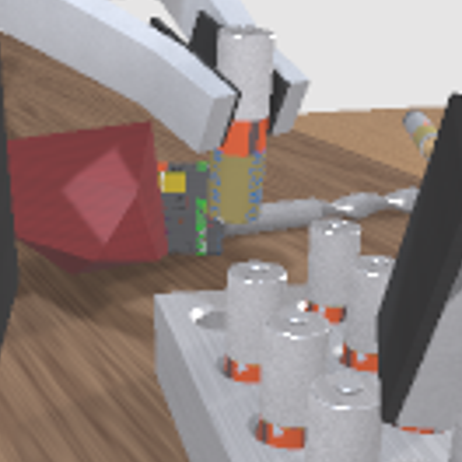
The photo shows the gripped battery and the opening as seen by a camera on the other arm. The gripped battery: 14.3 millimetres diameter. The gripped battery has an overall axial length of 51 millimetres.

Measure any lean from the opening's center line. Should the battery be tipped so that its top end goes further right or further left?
left
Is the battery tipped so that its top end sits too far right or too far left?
right
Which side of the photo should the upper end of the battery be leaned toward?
The left.
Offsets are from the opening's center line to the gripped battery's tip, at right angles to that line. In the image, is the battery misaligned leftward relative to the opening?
No
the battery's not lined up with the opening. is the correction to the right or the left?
to the left
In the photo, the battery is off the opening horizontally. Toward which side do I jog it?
The left side
